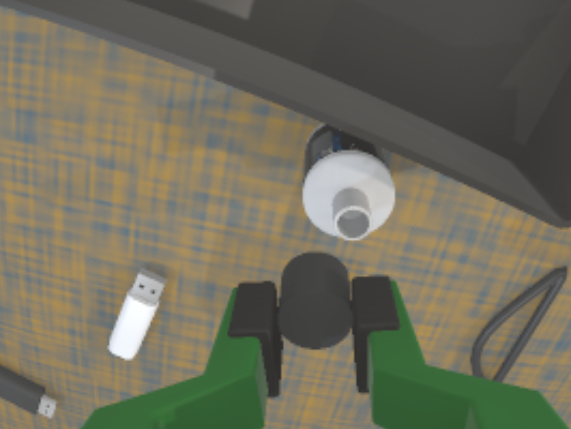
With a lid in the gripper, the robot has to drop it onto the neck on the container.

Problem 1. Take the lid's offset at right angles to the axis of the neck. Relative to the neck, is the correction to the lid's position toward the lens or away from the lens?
Toward the lens
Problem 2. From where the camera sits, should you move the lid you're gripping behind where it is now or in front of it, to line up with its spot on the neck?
In front
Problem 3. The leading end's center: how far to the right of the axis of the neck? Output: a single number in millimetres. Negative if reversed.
-10.5
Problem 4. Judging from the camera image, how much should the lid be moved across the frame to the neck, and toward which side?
10.5 mm toward the right
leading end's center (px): (315, 280)
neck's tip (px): (353, 224)
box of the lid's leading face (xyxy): [281, 251, 349, 307]
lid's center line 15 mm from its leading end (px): (315, 319)
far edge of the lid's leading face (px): (317, 307)
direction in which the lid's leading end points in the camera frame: [0.00, -0.47, 0.88]
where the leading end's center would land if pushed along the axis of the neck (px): (314, 235)
